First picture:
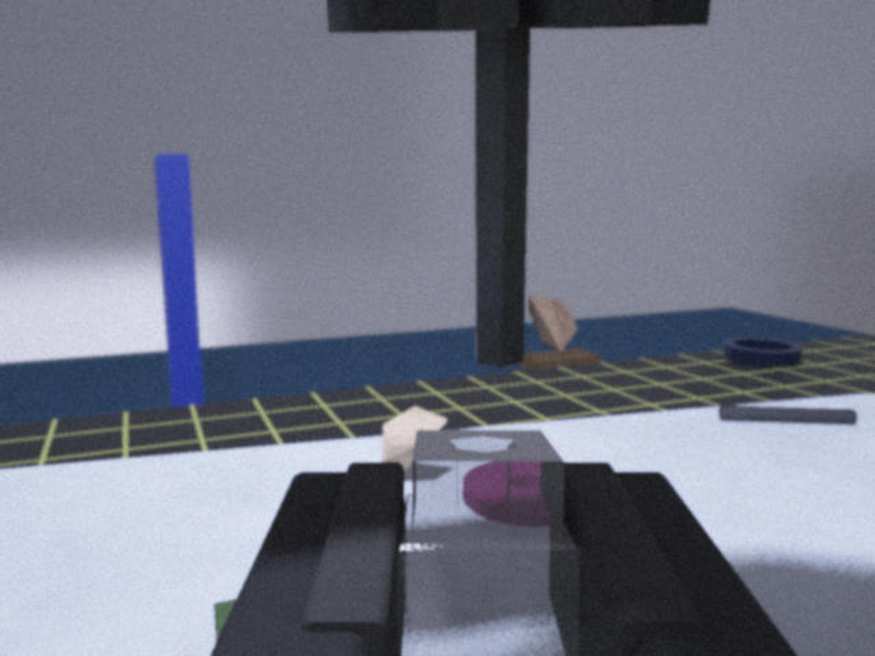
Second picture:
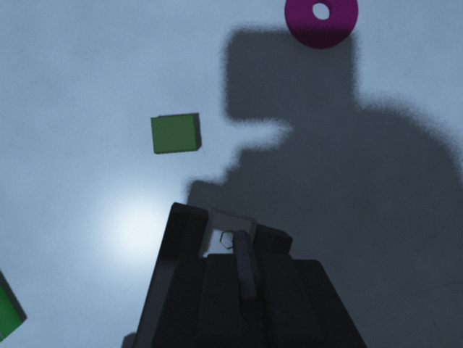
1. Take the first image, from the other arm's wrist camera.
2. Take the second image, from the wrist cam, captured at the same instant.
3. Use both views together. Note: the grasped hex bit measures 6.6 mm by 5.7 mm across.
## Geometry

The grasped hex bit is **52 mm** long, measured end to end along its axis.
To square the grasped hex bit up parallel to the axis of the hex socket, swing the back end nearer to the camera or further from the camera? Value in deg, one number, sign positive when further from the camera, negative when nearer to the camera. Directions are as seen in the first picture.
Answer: 16
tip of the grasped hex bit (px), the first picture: x=499, y=360
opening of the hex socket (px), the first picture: x=482, y=443
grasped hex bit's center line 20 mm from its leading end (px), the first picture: x=500, y=198
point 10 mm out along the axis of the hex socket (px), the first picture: x=483, y=362
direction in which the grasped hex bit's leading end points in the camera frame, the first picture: [0.02, 0.95, 0.32]
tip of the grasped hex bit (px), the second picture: x=241, y=237
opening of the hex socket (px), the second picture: x=230, y=239
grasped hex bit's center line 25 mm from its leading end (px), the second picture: x=245, y=264
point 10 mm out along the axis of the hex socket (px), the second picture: x=233, y=241
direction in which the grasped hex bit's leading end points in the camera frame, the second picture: [-0.02, -0.14, 0.99]
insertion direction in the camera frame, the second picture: [-0.12, 0.12, 0.99]
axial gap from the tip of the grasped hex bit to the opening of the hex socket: 10.1 mm
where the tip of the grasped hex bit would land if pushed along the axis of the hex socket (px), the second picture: x=237, y=236
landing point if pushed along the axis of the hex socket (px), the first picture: x=498, y=440
